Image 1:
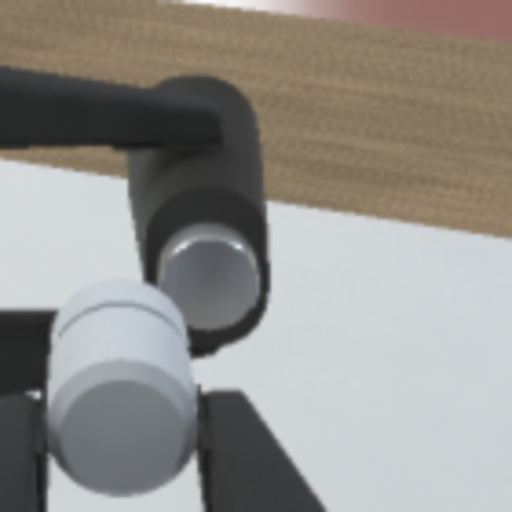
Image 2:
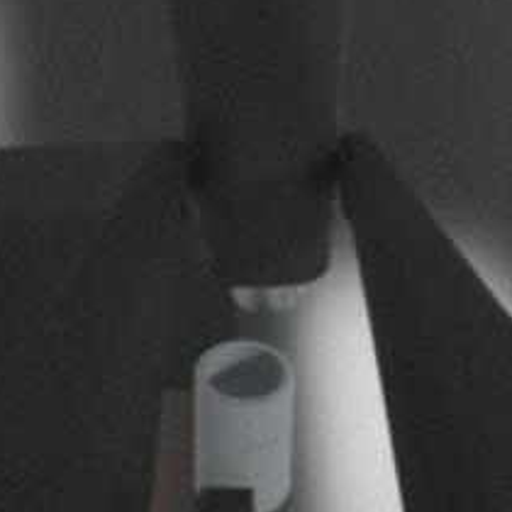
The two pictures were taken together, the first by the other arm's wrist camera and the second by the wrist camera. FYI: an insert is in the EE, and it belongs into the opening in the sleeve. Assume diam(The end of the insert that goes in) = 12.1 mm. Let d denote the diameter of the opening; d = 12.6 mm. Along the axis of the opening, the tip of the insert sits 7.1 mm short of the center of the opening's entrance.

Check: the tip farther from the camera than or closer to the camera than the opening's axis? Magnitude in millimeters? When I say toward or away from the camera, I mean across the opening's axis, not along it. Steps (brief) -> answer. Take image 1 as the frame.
Image 1: tip at (209, 284), opening at (119, 340)
Image 2: tip at (267, 292), opening at (244, 371)
Let g be the gap along the axis, d the offset away from image 1's camera, and s the offset to the right in image 1
s ≈ 11.3 mm
In image 1 it looks 6.3 mm out along the axis: 0.41 g - 0.91 d + 0.07 s = 6.3
In image 2 it looks 12.6 mm out along the axis: 0.77 g + 0.04 d + 0.64 s = 12.6
Solving: g = 7.1 mm, d = -2.8 mm
Answer: 2.8 mm closer

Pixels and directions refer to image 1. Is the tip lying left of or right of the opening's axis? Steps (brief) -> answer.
Tip at (209, 284), opening at (119, 340)
Gap along the axis ≈ 7.1 mm
Pushed straight in, it lands at (213, 307)
Its miss has a component of 97.4 px right
Scale that way ≈ 8.63 px/mm
Offset = 97.4 / 8.63 = 11.3 mm
Answer: Right

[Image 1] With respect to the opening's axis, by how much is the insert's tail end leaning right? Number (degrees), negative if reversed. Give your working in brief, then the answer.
Tip at (209, 284)
50 mm back along its center line: (195, 178)
If it were straight, that would be at (186, 161)
The difference has a component of 7.2 px right
At about 6.63 px/mm, that's 7.2 / 6.63 = 1.1 mm
Its tail end leans asin(1.1 / 50) = 1° that way, so its tip points left
Answer: 1
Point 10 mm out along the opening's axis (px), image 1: (118, 307)
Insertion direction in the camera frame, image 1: [-0.02, 0.33, -0.94]
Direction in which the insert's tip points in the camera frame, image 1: [-0.04, 0.28, -0.96]
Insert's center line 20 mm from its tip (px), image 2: (263, 185)
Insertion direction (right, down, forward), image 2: [-0.01, 0.93, 0.36]
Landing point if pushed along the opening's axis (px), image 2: (266, 327)

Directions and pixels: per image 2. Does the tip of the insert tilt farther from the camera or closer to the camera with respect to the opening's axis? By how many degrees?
1° closer

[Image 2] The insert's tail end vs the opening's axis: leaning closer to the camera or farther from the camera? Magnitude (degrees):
1° farther
